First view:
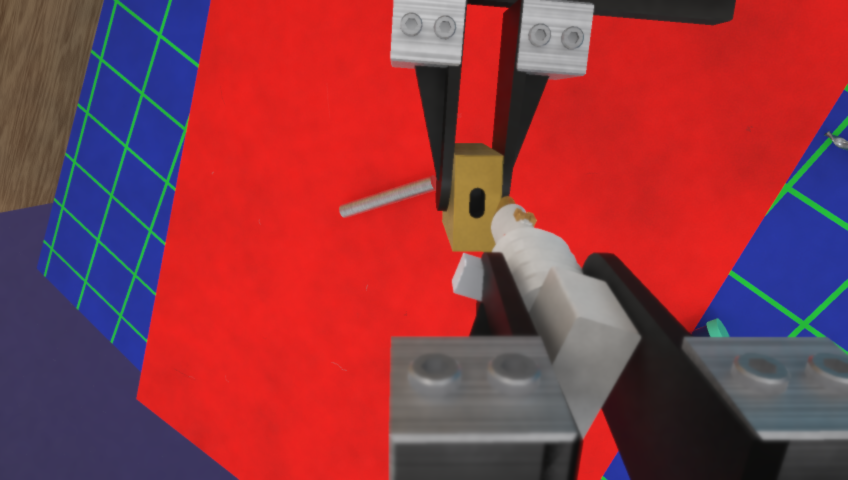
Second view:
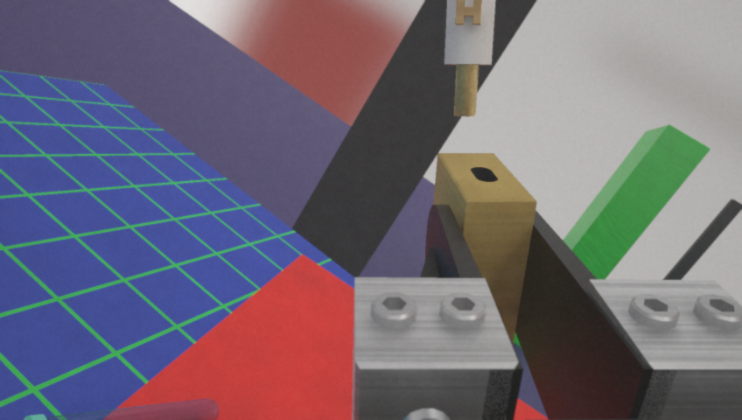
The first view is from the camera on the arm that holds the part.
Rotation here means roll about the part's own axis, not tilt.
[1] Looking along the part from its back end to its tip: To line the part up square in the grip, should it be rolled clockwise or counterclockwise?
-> Counterclockwise
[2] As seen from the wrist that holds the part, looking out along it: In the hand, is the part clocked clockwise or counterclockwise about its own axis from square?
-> Clockwise
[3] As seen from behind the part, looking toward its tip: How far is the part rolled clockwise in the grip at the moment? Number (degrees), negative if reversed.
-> +18
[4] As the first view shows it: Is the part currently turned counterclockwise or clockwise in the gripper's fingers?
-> Clockwise
